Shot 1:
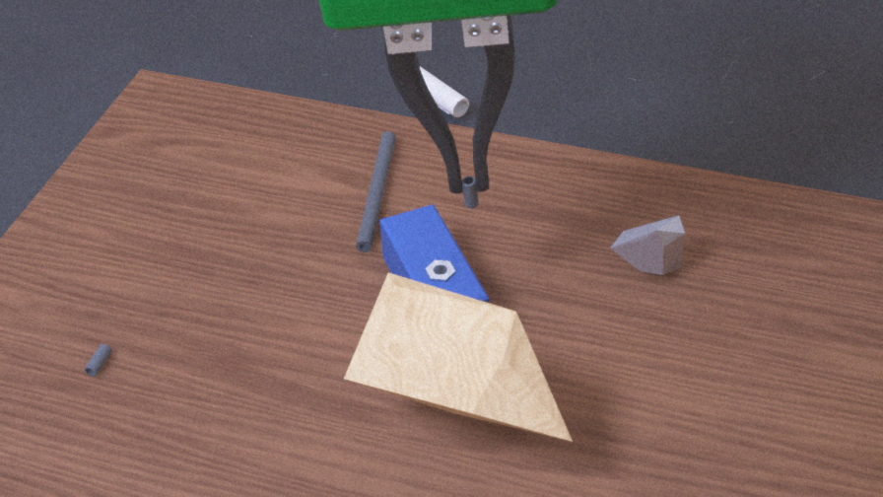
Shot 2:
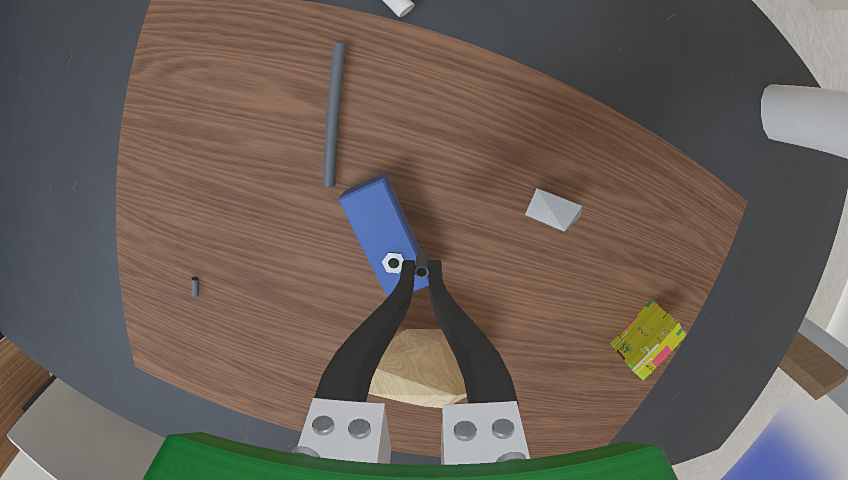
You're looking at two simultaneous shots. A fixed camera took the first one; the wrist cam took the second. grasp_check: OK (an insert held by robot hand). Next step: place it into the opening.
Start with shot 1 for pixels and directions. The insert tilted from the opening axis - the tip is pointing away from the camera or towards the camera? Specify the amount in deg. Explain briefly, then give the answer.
Tip at x=471, y=203
10 mm back along its center line: x=469, y=187
If it were straight, that would be at x=471, y=186
The difference has a component of 1.0 px towards the camera
At about 1.49 px/mm, that's 1.0 / 1.49 = 0.7 mm
Its tail end leans asin(0.7 / 10) = 4° that way, so its tip points away from the camera
Answer: 4° away
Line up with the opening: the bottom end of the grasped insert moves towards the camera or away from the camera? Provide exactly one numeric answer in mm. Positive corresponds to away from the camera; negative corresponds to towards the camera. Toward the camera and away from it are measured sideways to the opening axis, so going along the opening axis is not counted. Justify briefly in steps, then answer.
Shot 1: tip at x=471, y=203, opening at x=440, y=269
Shot 2: tip at x=422, y=257, opening at x=393, y=263
Let g be the gap along the axis, d the offset away from shot 1's camera, and s the offset to the right in shot 1
s ≈ 15.4 mm
In shot 1 it looks 28.7 mm out along the axis: 0.71 g + 0.7 d - 0.01 s = 28.7
In shot 2 it looks -3.5 mm out along the axis: 0.4 g - 0.91 d - 0.12 s = -3.5
Solving: g = 27.1 mm, d = 13.7 mm
Answer: -13.7
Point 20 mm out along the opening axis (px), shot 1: x=438, y=237
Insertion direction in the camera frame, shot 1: [0.04, 0.72, 0.69]
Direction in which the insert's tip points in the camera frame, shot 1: [0.11, 0.67, 0.74]
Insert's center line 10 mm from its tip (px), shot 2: x=422, y=267
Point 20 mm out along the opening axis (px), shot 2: x=392, y=278
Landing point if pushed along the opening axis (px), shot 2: x=419, y=239
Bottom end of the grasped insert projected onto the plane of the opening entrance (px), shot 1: x=473, y=247
